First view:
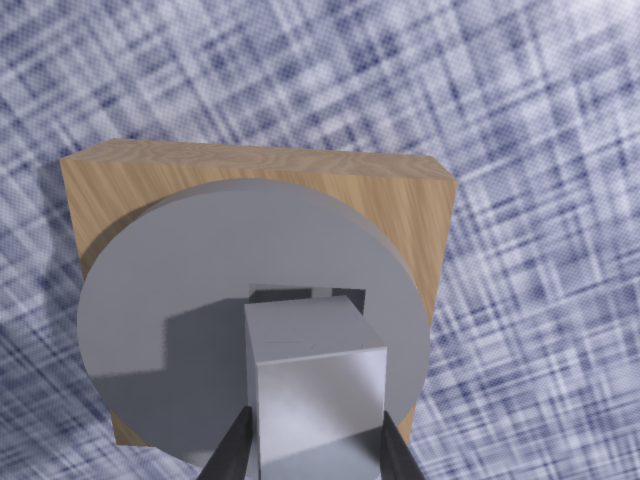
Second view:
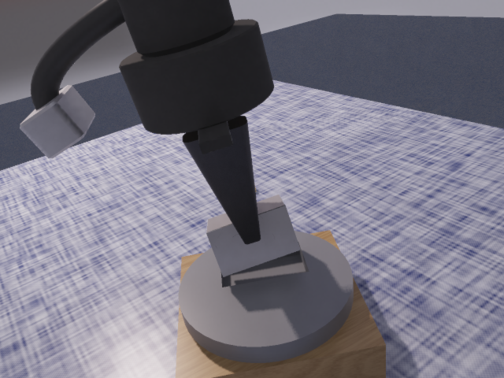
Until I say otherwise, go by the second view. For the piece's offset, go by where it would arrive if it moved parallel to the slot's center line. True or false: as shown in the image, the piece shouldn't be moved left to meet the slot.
True
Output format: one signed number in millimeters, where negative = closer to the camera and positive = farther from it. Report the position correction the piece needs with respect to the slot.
1.8
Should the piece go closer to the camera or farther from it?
Farther
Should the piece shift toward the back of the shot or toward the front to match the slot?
Toward the back
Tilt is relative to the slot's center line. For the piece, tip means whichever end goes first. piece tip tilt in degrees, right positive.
10
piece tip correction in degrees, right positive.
-10
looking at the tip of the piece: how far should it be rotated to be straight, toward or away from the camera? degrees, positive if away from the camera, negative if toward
+15°
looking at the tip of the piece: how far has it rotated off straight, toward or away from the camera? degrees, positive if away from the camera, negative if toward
-15°
